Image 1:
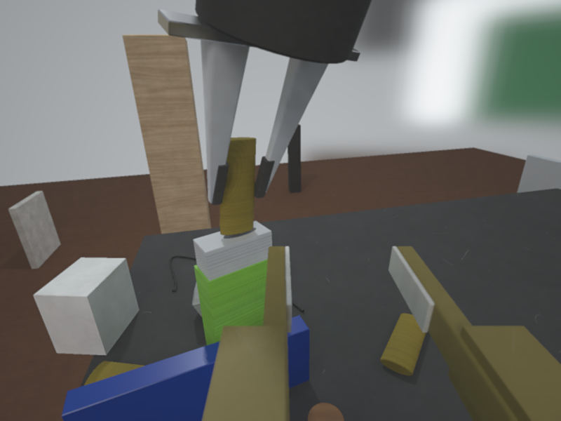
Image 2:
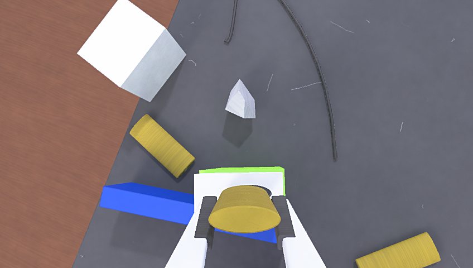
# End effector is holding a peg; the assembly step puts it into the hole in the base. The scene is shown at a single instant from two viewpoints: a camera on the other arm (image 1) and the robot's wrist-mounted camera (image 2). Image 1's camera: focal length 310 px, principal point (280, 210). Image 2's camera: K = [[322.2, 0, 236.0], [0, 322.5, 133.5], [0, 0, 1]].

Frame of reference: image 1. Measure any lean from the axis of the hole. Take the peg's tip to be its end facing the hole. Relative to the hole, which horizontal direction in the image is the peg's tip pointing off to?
Left
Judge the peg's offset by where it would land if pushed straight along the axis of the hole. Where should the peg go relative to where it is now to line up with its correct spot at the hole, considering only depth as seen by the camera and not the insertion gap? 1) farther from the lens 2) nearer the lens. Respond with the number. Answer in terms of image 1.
1
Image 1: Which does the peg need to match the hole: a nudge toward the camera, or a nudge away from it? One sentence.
It needs a nudge away from the camera.
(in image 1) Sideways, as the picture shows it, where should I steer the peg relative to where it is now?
Further right
